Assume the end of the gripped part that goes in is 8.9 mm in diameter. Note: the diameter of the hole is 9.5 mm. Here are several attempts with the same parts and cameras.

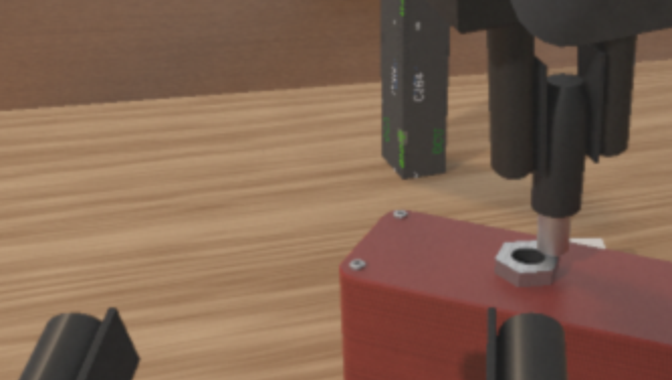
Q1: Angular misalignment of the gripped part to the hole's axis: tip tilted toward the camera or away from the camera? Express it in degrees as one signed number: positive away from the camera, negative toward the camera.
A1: 2.2

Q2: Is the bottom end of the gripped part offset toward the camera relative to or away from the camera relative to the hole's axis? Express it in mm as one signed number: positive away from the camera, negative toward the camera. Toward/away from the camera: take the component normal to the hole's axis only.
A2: 3

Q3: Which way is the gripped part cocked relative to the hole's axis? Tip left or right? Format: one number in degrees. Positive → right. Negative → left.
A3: 2.1

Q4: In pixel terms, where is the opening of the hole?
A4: [528, 256]

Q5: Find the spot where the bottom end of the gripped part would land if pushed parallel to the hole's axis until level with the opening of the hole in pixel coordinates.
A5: [552, 253]

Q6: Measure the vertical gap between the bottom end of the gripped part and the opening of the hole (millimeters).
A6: 1

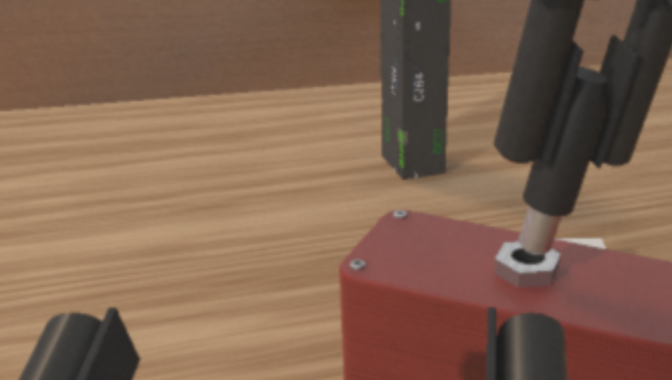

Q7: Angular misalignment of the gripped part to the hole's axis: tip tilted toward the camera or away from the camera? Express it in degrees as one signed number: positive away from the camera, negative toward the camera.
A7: 1.6

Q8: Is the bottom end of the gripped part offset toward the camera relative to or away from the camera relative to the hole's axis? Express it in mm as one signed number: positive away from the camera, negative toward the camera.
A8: -6

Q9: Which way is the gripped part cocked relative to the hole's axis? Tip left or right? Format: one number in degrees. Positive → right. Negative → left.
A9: -10.2

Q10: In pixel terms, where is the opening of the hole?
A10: [528, 256]

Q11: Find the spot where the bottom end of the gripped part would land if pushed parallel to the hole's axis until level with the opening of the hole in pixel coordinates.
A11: [531, 267]

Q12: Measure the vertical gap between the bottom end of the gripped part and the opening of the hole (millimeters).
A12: 6

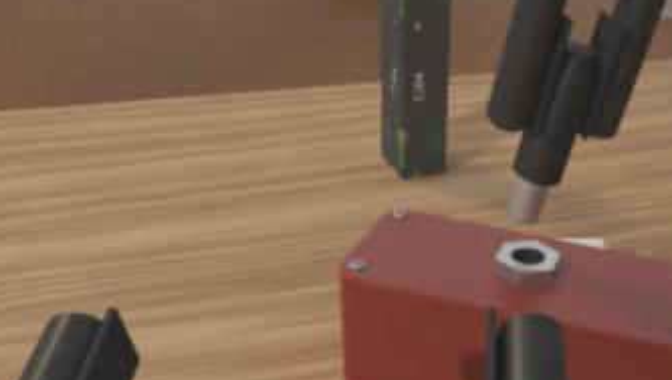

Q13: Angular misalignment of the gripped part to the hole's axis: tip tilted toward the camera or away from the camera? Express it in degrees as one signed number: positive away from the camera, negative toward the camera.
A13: 0.2

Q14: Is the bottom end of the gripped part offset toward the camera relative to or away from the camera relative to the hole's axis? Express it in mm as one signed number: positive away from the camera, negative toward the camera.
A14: 5

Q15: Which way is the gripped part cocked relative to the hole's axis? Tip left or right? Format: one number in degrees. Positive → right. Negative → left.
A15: -11.5

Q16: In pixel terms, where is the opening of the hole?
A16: [528, 256]

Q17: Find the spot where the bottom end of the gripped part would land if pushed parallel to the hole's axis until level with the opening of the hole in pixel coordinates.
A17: [519, 246]

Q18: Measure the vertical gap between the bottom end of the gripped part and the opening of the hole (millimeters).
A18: 8

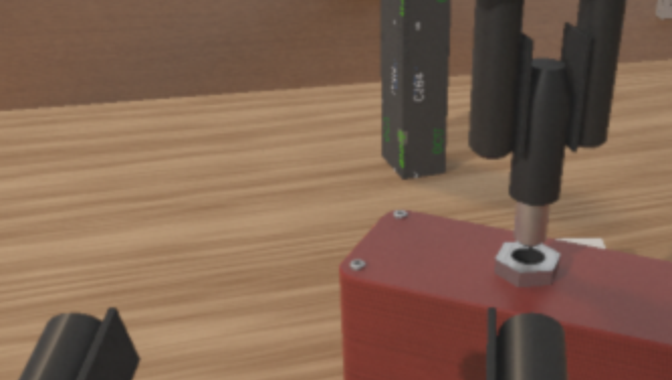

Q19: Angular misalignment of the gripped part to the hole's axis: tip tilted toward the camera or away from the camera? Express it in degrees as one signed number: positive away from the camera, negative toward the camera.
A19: 0.0

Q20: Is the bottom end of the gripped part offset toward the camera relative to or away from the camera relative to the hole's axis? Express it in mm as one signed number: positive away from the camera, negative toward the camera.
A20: 0

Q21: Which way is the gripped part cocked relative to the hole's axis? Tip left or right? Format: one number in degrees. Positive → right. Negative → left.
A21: 0.0

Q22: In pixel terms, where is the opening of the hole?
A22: [528, 256]

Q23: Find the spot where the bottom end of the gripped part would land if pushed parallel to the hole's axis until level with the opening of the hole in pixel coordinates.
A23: [528, 256]

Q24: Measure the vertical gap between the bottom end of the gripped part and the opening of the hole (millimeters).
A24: 5

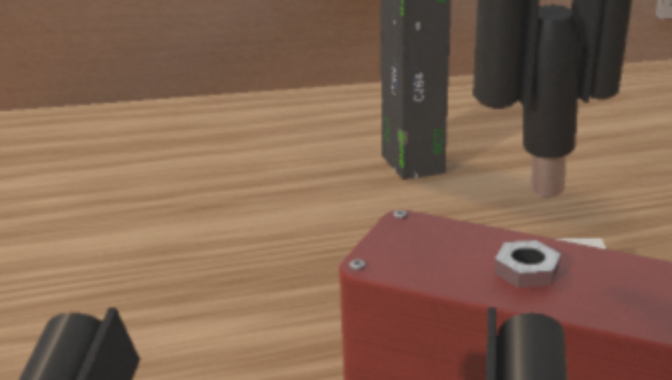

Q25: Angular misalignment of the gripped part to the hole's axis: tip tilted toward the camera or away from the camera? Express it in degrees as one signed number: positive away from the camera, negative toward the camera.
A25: 8.6

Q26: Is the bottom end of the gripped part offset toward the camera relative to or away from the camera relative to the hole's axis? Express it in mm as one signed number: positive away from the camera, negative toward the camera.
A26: 4

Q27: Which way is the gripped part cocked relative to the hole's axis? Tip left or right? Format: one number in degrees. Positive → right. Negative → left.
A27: 3.8

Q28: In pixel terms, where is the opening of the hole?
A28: [528, 256]

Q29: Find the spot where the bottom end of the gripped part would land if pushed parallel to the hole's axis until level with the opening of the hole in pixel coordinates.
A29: [541, 250]

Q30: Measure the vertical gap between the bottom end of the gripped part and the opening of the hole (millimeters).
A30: 18

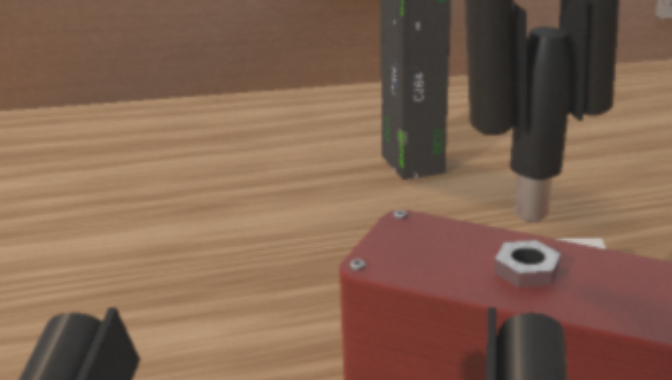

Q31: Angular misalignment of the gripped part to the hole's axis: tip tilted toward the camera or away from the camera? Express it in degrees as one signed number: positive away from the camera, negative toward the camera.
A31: 0.0

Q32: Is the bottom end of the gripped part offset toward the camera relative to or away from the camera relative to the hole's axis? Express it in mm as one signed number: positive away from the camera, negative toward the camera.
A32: 0

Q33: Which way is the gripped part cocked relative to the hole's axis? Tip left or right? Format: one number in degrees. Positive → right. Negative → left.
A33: 0.0

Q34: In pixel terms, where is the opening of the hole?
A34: [528, 256]

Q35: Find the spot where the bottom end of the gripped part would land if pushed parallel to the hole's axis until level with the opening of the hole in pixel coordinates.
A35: [527, 256]

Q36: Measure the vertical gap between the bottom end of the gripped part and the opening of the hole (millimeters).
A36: 12

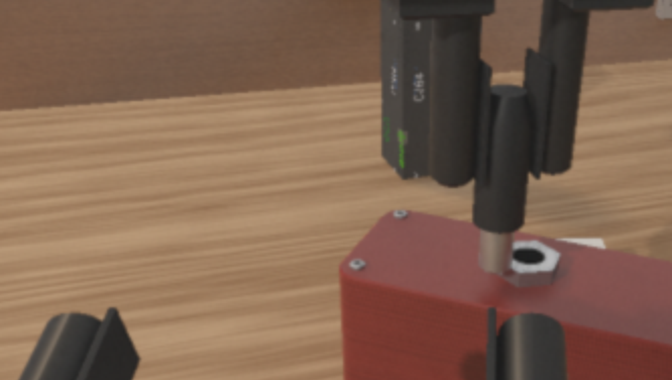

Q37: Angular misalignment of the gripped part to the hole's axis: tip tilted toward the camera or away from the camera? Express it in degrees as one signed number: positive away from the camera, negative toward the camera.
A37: 0.0

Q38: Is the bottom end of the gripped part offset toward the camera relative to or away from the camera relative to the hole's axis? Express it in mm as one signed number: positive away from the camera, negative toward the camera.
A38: -8

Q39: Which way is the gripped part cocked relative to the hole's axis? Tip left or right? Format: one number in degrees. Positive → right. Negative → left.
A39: 0.0

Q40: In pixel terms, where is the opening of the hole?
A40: [528, 256]

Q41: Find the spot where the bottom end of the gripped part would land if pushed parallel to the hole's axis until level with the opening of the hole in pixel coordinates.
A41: [494, 268]

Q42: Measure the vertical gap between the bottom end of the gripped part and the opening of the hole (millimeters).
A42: 0
